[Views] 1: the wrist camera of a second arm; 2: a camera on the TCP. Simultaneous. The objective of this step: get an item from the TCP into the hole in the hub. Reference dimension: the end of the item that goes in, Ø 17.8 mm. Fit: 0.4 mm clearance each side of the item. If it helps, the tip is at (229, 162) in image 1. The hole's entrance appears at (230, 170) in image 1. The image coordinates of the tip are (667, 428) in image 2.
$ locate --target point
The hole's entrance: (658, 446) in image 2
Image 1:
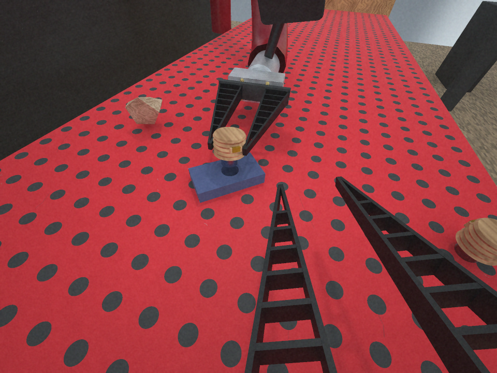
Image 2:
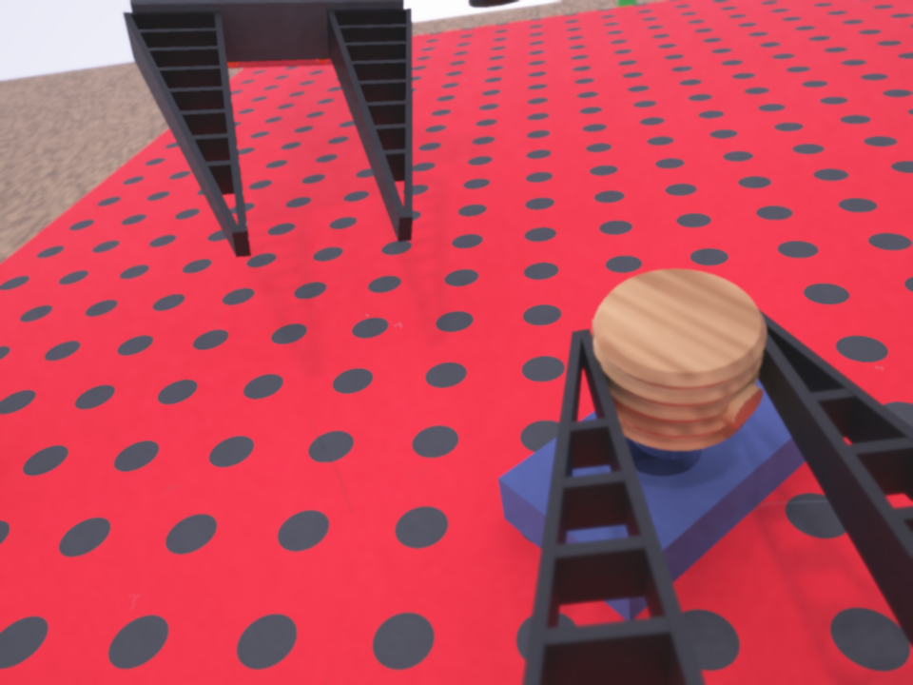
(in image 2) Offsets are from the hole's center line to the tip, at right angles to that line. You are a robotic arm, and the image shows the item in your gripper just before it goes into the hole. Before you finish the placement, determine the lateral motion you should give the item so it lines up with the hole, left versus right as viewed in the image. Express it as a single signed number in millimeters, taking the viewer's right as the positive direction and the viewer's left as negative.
-1.8 mm
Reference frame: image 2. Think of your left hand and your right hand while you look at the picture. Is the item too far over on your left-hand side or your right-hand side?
It's too far over on the right-hand side.
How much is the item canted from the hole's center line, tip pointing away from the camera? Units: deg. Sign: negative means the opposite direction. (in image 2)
+9
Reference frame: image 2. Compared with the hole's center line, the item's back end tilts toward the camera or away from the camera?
toward
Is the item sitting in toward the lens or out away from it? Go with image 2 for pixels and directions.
in
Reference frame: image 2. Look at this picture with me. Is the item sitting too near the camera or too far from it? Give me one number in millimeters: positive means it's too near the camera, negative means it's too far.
+2.0 mm
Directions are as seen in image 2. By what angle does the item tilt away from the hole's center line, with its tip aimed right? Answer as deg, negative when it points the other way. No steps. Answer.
-2
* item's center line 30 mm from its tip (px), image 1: (229, 136)
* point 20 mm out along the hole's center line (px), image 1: (229, 155)
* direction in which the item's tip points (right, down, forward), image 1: [-0.07, 0.77, 0.63]
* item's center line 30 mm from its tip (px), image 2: (677, 328)
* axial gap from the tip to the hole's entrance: 7.6 mm
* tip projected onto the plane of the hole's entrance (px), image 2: (667, 453)
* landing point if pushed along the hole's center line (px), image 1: (229, 168)
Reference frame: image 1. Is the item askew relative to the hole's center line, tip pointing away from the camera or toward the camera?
toward
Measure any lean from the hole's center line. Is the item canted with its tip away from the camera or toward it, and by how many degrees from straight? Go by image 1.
Tip toward the camera, 8°
